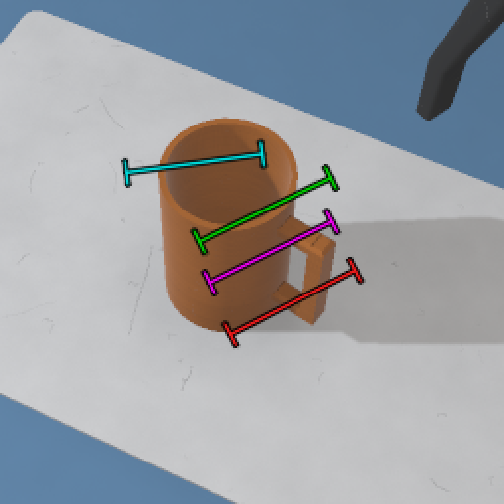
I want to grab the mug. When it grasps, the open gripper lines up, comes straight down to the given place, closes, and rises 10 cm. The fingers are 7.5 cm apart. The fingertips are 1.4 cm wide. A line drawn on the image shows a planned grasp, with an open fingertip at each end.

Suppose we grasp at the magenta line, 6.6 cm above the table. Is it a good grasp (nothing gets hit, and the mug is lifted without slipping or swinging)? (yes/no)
yes
